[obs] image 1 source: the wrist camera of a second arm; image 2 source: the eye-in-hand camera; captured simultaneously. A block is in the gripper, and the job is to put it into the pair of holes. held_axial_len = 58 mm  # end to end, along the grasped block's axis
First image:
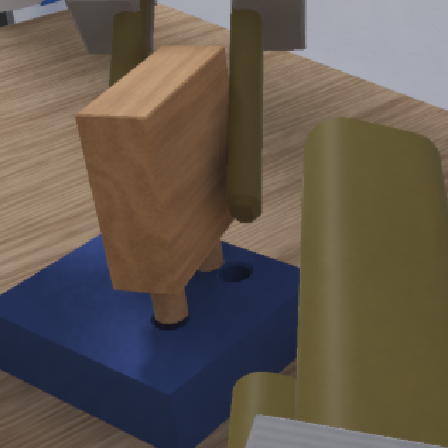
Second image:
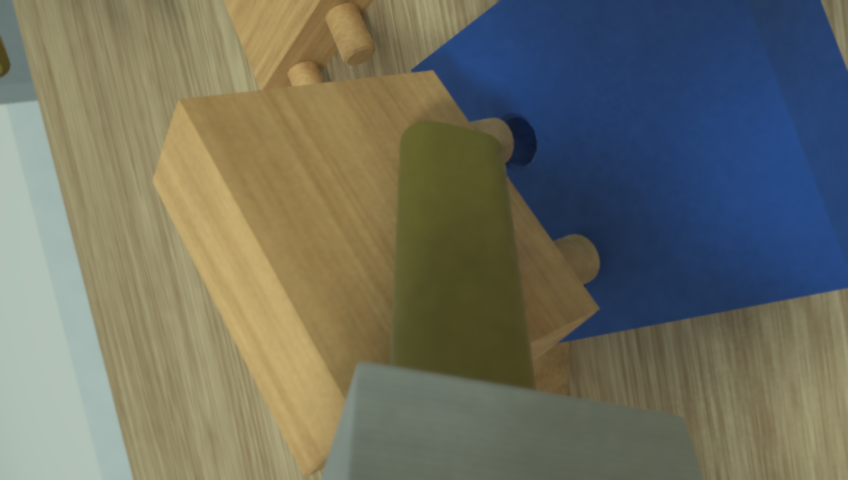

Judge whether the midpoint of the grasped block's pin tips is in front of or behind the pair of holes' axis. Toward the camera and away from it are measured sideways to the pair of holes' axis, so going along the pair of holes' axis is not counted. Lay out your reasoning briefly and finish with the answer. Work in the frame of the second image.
The second image: tip at (538, 197), pair of holes at (539, 210)
The first image: tip at (191, 289), pair of holes at (203, 294)
Let g be the gap along the axis, d the offset away from the second image's camera, and s the offset downward in the second image
s ≈ -2.2 mm
In the second image it looks -0.5 mm out along the axis: 0.7 g + 0.72 d + 0.01 s = -0.5
In the first image it looks 1.6 mm out along the axis: 0.83 g - 0.42 d + 0.36 s = 1.6
Solving: g = 1.7 mm, d = -2.3 mm
Answer: in front
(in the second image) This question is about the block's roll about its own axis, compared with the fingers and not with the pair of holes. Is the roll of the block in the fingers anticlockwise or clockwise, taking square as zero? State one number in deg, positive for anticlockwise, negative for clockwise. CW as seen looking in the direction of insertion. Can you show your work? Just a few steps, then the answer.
Across its tip, its midline runs from (485, 123) to (594, 277)
Square in the fingers, that would run from (475, 142) to (609, 260)
So it's rolled about 15° clockwise
Answer: -15
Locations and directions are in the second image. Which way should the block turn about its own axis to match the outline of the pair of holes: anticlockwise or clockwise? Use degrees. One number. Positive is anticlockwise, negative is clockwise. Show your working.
Across its tip, its midline runs from (485, 123) to (594, 277)
Matched to the pair of holes, that would run from (504, 106) to (571, 289)
So it's rolled about 19° anticlockwise
Answer: -19
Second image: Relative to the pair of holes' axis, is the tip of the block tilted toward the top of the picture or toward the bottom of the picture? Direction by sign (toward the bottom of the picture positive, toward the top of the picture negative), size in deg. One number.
-1
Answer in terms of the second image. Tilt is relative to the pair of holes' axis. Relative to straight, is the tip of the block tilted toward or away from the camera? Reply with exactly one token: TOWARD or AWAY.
AWAY
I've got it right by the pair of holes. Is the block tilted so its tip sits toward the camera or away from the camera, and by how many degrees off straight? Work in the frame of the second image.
Tip away from the camera, 3°
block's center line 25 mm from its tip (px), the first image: (176, 205)
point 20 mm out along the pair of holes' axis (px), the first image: (195, 229)
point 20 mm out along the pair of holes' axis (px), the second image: (455, 235)
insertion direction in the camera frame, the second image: [0.77, -0.22, 0.60]
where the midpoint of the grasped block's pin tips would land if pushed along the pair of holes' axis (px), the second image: (544, 195)
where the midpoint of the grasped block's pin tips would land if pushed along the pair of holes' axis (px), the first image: (191, 295)
